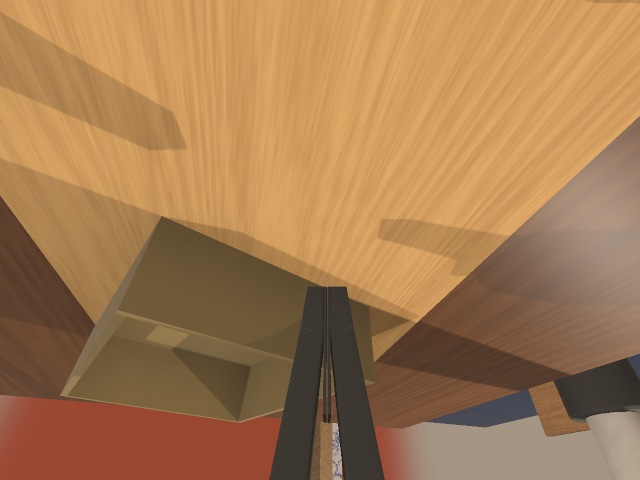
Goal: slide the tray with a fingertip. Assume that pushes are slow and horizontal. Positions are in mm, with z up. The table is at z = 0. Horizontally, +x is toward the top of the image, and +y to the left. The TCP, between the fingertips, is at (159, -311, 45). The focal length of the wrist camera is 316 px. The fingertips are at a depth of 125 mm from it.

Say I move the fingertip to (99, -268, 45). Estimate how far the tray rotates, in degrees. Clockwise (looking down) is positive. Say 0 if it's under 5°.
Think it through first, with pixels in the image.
The push goes from (327, 296) to (245, 350).
In the image, it goes mostly left.
The center of mass is at (215, 340). Projected to the push's height, it's at (206, 379).
The push's line passes through the center of mass.
Pushing left, through the center of mass, slides it with almost no turn.
Answer: 0

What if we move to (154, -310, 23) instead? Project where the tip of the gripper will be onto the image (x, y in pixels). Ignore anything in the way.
(325, 259)

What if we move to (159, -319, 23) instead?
(343, 252)

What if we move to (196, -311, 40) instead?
(329, 222)

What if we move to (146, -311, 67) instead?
(326, 365)
